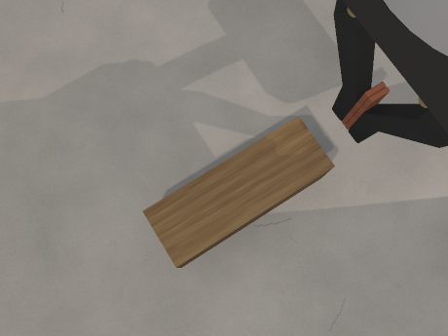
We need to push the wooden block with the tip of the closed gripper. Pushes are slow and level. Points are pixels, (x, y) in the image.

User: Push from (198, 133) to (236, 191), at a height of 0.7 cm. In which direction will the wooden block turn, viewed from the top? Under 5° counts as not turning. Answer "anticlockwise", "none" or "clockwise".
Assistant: none
